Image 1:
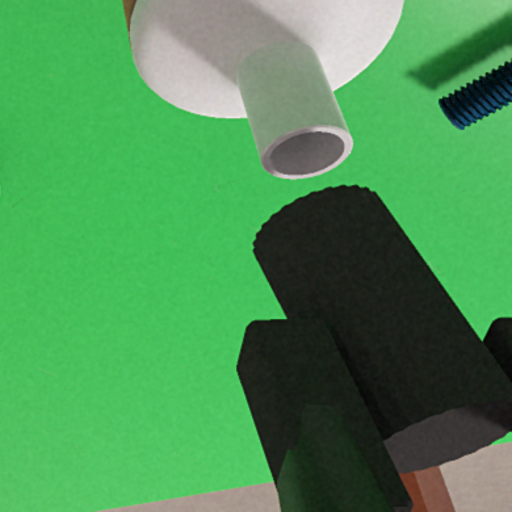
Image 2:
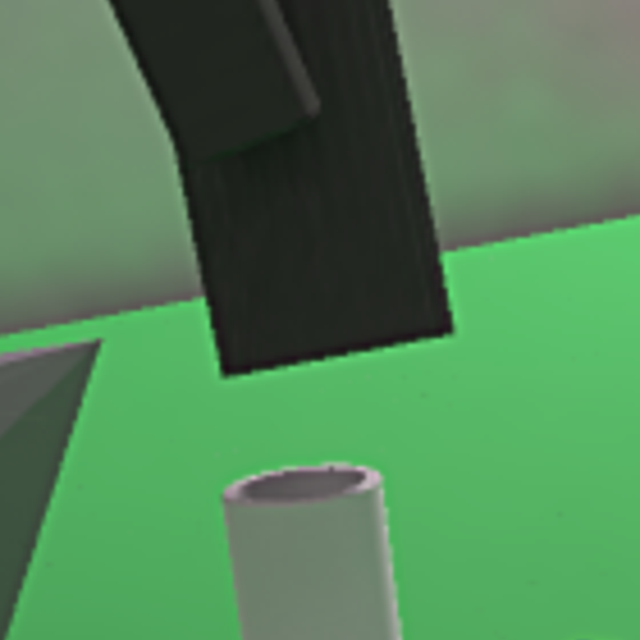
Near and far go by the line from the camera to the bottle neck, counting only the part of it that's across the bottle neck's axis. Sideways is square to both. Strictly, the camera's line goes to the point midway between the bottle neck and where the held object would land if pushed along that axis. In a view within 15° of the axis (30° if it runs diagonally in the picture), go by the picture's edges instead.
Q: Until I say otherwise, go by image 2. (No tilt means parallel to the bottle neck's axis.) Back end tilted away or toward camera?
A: away

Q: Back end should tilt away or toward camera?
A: toward

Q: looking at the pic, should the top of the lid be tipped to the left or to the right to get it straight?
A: right

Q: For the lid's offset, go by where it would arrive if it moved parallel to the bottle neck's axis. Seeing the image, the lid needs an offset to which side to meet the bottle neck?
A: The left

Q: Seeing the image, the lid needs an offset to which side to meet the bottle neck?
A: The left
